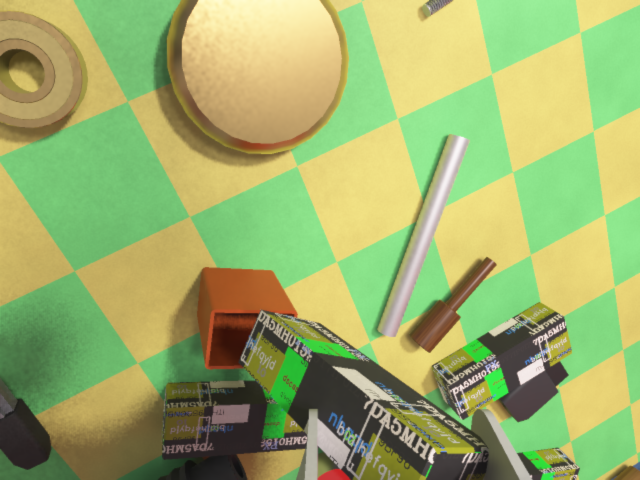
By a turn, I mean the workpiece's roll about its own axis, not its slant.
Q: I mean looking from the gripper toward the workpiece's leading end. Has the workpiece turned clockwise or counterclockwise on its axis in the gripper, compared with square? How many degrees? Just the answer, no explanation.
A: Clockwise, 29 degrees

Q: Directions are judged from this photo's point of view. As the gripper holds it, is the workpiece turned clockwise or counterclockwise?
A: Clockwise
